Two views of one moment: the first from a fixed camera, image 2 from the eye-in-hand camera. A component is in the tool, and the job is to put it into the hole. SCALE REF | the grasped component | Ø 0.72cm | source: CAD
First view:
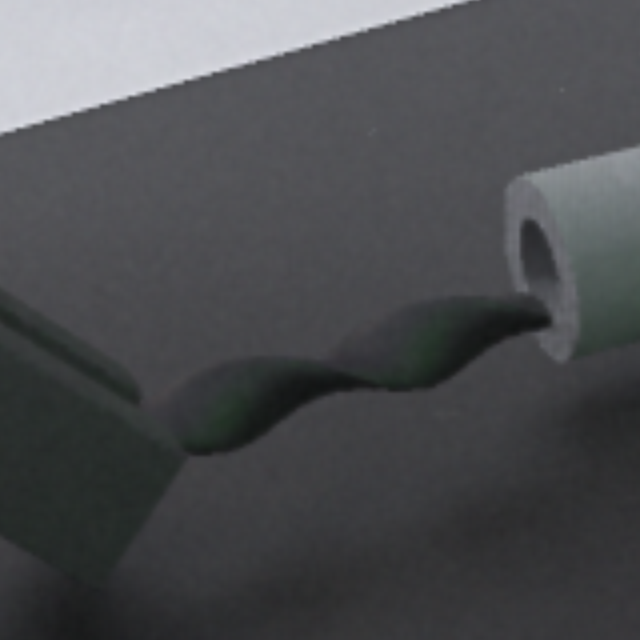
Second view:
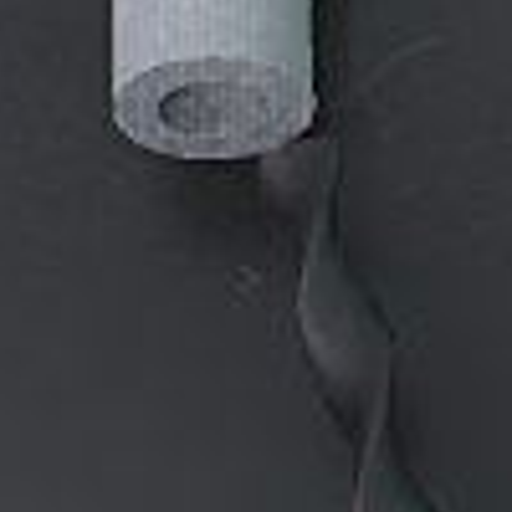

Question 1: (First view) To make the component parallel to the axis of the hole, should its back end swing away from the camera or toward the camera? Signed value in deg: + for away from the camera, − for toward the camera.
+10.6
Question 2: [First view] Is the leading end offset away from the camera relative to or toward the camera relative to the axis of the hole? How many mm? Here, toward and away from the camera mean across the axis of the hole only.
toward, 6 mm
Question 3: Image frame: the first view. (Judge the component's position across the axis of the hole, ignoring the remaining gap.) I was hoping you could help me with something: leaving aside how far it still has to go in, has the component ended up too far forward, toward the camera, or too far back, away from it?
forward
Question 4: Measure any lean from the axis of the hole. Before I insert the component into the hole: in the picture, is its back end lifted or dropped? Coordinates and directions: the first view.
Dropped
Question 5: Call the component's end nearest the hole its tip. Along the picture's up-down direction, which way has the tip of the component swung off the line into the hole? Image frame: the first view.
Upward
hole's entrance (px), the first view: (539, 269)
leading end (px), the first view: (529, 311)
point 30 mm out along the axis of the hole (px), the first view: (203, 354)
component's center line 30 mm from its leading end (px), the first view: (205, 412)
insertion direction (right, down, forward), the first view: [0.95, -0.24, 0.19]
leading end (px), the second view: (296, 151)
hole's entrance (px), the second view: (214, 110)
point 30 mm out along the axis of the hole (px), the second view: (223, 458)
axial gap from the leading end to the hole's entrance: 4 mm
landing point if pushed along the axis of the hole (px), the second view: (294, 112)
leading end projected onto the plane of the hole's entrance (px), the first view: (570, 301)
